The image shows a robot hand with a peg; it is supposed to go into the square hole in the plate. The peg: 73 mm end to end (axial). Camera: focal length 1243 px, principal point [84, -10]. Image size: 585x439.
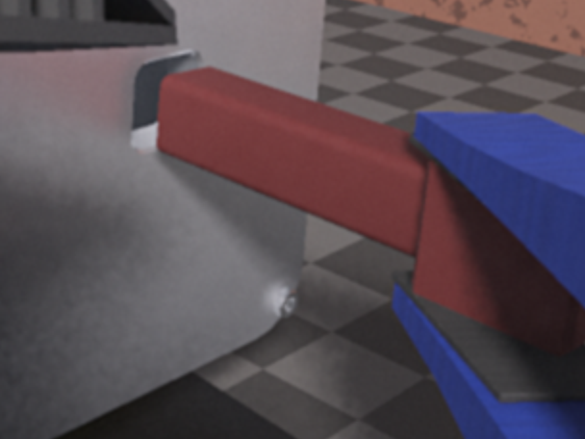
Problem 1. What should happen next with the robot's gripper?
Turn the peg 3 deg counterclockwise, as seen from its back end. Then push it straight in.
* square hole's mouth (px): [168, 101]
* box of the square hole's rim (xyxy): [133, 50, 201, 154]
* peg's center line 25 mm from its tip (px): [305, 153]
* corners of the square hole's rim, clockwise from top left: [137, 66], [201, 50], [196, 134], [133, 154]
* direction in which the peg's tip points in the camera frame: [-0.67, -0.20, 0.72]
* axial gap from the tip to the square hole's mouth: 4.3 mm
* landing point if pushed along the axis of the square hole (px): [168, 102]
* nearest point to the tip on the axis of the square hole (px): [186, 108]
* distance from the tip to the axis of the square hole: 0.1 mm
